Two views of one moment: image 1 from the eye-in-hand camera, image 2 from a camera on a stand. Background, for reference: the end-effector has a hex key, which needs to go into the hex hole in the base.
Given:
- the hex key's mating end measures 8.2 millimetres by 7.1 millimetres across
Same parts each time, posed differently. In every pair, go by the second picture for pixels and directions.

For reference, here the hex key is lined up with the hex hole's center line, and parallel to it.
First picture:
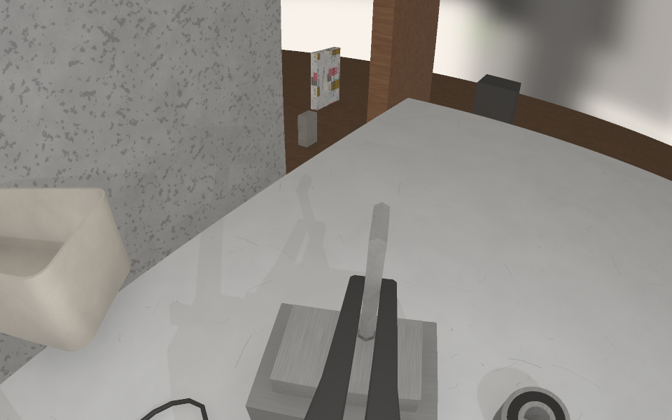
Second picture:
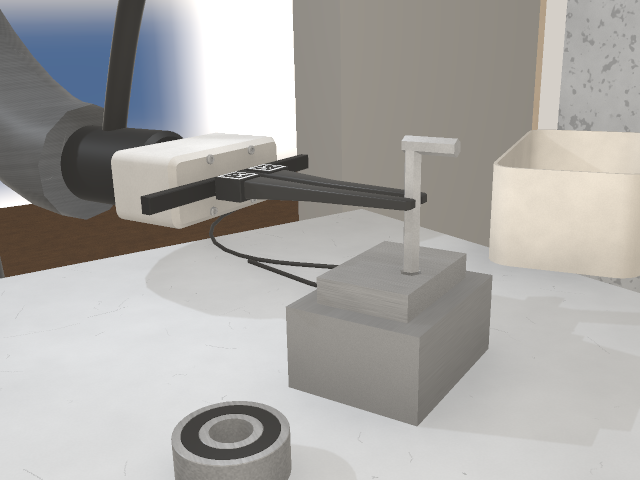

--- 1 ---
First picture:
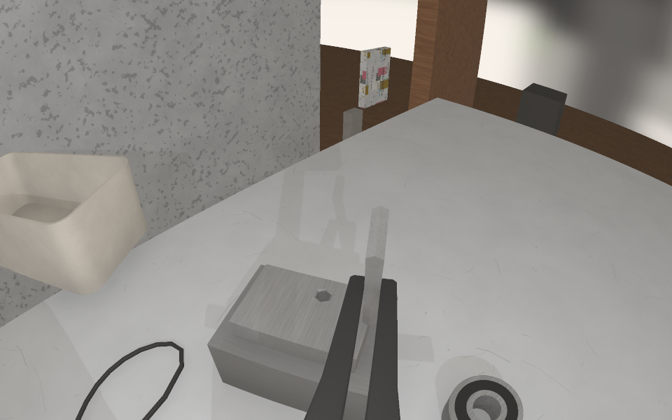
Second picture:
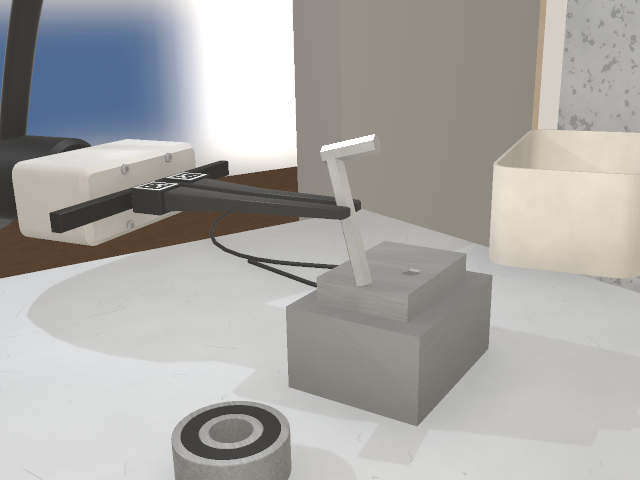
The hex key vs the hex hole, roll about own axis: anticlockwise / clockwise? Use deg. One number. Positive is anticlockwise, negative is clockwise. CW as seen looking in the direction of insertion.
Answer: 8

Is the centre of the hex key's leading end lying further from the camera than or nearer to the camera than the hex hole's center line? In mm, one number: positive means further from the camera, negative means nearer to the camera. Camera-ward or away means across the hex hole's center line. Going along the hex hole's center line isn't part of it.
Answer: -20.8

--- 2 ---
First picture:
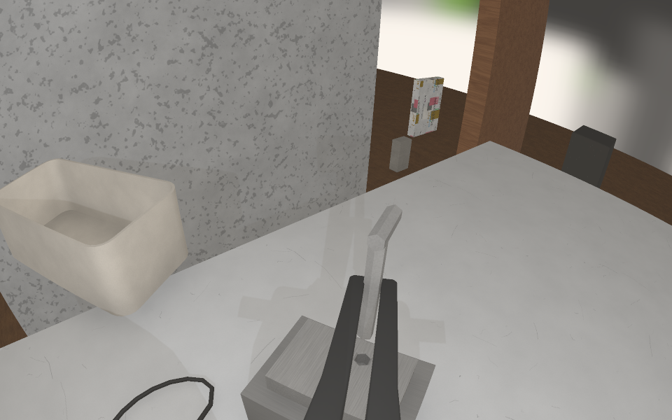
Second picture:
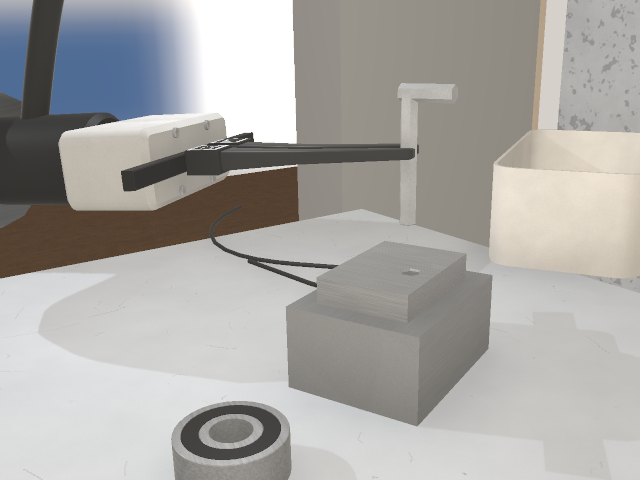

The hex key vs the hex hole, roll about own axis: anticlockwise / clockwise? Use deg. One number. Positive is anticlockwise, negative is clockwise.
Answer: 2

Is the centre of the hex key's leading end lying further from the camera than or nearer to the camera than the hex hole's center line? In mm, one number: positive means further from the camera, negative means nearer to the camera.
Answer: 1.2

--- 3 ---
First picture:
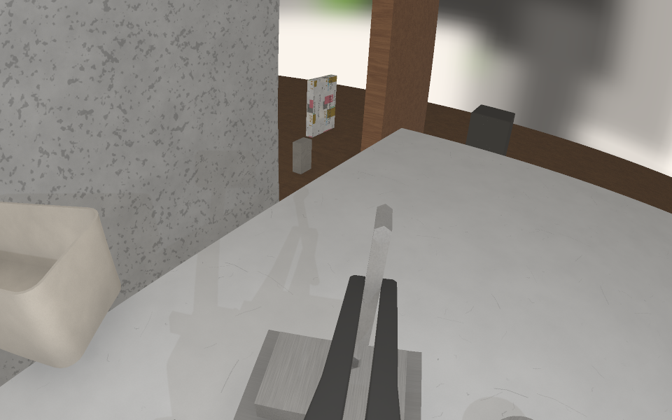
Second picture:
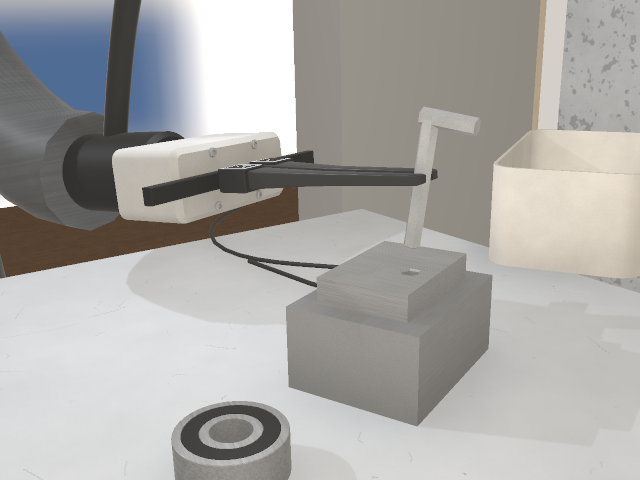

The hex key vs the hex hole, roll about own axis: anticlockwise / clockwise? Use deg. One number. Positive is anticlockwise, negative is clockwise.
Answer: 0

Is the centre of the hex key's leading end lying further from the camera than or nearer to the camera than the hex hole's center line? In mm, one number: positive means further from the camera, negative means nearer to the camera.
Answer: -4.2

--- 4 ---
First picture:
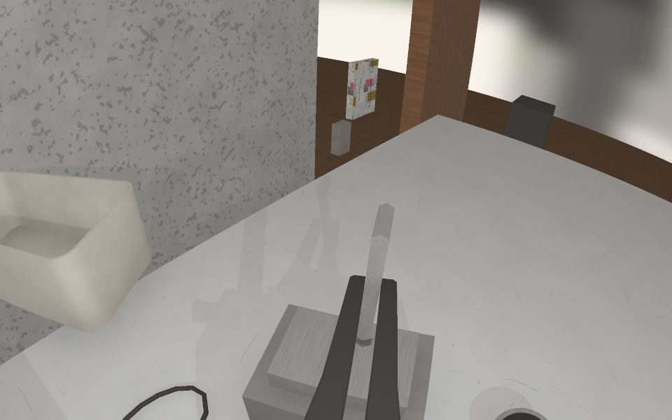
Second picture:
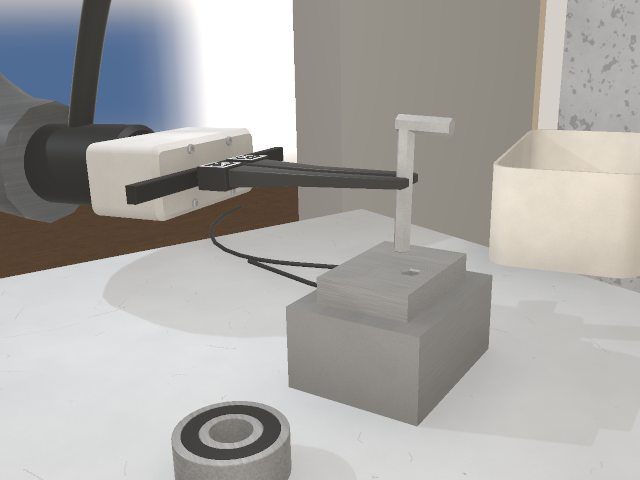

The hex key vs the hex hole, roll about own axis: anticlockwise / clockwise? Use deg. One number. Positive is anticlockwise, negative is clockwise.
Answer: 3

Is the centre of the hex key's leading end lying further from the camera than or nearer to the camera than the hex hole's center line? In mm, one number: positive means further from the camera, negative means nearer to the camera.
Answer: 2.3
